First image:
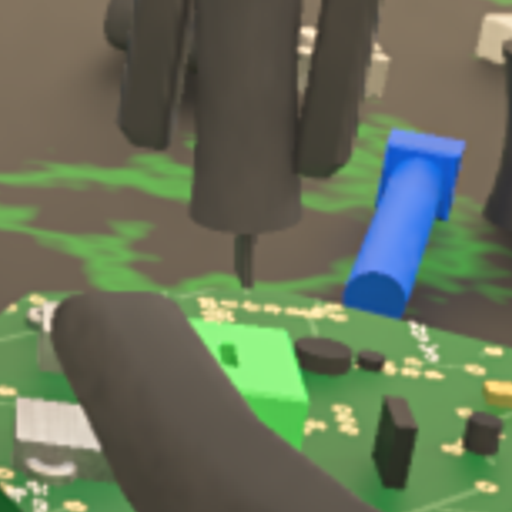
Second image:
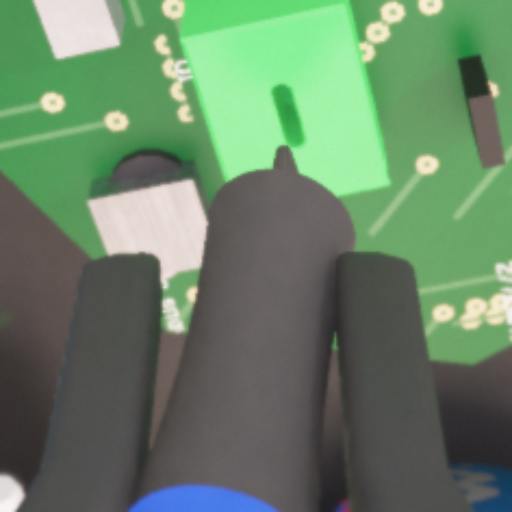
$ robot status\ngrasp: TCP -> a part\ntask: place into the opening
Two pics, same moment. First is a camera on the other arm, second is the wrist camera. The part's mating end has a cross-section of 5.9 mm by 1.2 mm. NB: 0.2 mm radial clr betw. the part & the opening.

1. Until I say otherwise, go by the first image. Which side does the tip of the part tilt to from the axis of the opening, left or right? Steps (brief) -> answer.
Tip at (244, 279)
20 mm back along its center line: (247, 79)
If it were straight, that would be at (279, 80)
The difference has a component of 32.2 px left
At about 11.04 px/mm, that's 32.2 / 11.04 = 2.9 mm
Its tail end leans asin(2.9 / 20) = 8° that way, so its tip points right
Final answer: right
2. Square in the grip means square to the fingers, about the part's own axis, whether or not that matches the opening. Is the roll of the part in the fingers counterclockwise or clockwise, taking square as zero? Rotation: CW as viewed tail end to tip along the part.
counterclockwise
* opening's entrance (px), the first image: (229, 354)
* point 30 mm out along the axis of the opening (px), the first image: (281, 58)
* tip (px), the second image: (292, 173)
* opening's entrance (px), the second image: (288, 117)
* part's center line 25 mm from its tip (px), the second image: (240, 441)
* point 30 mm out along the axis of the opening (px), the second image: (297, 393)
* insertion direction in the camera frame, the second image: [-0.01, -0.48, 0.88]
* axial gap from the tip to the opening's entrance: 7.9 mm
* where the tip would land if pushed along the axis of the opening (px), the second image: (290, 116)
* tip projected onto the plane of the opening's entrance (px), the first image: (231, 354)
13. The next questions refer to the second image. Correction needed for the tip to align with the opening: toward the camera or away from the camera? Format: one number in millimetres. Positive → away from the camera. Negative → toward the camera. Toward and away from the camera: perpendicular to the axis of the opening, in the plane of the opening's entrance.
0.1
